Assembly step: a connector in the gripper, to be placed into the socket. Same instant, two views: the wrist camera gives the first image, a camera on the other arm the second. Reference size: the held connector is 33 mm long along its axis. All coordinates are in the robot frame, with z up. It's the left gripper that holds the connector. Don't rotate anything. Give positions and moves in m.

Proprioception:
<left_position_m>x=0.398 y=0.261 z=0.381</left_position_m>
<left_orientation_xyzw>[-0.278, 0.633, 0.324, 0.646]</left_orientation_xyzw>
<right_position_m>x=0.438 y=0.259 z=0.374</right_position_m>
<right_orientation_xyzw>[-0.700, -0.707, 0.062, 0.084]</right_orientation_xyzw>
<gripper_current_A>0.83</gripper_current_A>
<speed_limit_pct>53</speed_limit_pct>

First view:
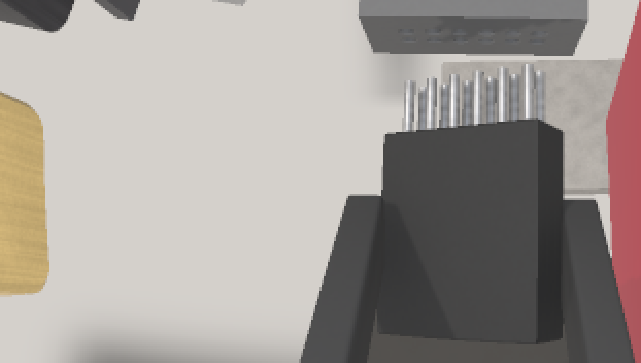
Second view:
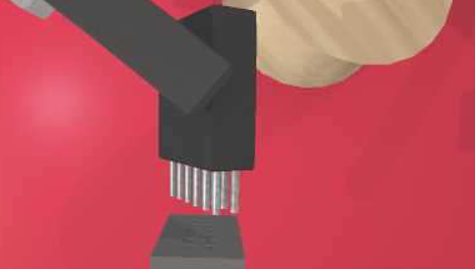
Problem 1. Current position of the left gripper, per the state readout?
x=0.398 y=0.261 z=0.381
